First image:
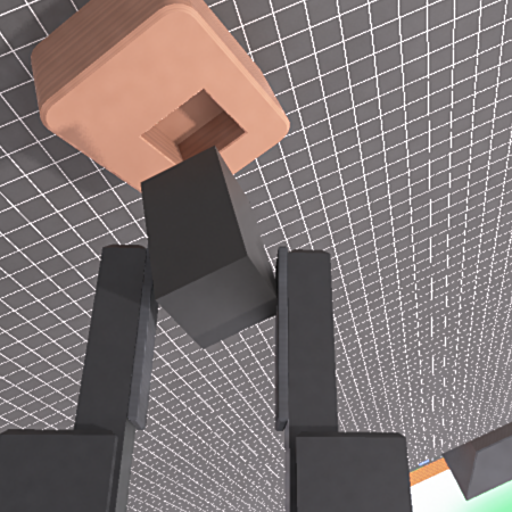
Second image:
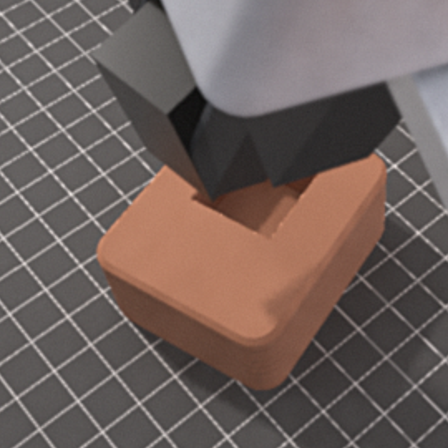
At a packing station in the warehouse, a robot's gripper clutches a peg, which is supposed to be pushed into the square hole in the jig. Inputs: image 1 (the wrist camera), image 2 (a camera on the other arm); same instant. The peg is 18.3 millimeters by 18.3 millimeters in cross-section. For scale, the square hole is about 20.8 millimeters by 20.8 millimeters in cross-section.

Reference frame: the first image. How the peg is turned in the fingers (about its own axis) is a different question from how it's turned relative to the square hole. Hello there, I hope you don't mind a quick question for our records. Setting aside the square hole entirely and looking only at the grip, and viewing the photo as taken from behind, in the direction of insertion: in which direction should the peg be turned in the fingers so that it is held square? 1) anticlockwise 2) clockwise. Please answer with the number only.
2
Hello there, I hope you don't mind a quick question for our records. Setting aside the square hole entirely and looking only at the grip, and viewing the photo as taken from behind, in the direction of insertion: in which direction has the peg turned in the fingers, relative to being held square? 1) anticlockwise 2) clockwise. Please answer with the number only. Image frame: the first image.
1
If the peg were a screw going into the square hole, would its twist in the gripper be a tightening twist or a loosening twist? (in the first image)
It would be a loosening twist of 26 degrees.
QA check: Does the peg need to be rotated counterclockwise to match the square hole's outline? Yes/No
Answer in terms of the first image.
Yes
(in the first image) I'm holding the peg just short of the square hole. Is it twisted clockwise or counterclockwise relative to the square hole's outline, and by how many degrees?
Clockwise, 11 degrees.
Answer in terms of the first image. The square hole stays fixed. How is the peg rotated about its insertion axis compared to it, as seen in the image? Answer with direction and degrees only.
clockwise 11 degrees
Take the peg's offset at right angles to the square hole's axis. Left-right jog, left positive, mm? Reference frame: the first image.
-4.7 mm
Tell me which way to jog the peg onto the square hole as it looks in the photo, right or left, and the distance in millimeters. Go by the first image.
Right, 4.7 millimeters
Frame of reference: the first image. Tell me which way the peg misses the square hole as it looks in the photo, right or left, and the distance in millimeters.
Left, 4.7 millimeters
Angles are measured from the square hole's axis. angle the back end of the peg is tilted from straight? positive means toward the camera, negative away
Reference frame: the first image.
+9°
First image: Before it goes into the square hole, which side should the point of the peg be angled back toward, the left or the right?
It should be angled back toward the left.
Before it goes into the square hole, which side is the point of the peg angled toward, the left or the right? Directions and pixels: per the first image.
It's angled toward the right.
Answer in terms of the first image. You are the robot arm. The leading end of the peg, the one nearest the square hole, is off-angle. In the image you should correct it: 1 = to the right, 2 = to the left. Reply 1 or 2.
2
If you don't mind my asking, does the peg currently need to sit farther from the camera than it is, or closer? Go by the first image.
farther
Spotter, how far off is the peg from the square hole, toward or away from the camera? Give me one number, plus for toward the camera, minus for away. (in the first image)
+10.7 mm
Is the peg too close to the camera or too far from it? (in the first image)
Too close
